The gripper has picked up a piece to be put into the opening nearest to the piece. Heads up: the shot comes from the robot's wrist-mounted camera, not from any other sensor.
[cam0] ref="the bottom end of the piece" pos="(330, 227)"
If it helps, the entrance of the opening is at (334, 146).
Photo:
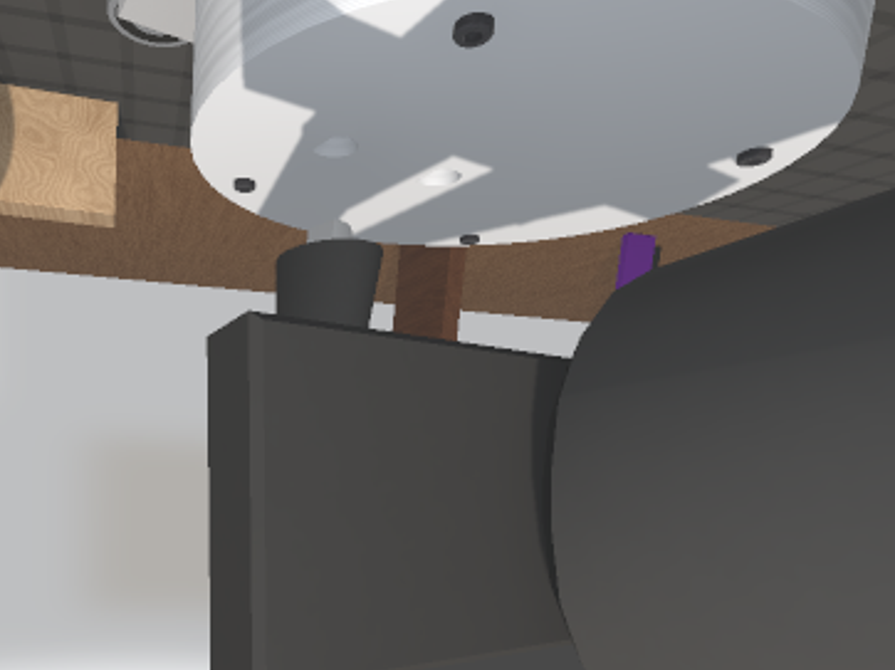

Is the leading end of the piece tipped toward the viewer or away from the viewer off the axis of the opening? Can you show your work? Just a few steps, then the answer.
Leading end at (330, 227)
10 mm back along its center line: (324, 282)
If it were straight, that would be at (326, 283)
The difference has a component of 1.0 px toward the viewer
At about 1.15 px/mm, that's 1.0 / 1.15 = 0.9 mm
Its tail end leans asin(0.9 / 10) = 5° that way, so its leading end points away from the viewer
Answer: away
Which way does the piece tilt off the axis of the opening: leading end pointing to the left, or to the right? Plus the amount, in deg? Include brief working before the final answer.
Leading end at (330, 227)
10 mm back along its center line: (324, 282)
If it were straight, that would be at (326, 283)
The difference has a component of 1.6 px to the left
At about 5.41 px/mm, that's 1.6 / 5.41 = 0.3 mm
Its tail end leans asin(0.3 / 10) = 2° that way, so its leading end points to the right
Answer: right, 2°
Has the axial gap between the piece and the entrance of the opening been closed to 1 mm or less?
no
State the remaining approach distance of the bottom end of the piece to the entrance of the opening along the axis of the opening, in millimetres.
13.1 mm
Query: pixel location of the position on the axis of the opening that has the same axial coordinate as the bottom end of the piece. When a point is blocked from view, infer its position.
(328, 224)
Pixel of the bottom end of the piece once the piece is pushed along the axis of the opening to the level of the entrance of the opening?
(336, 150)
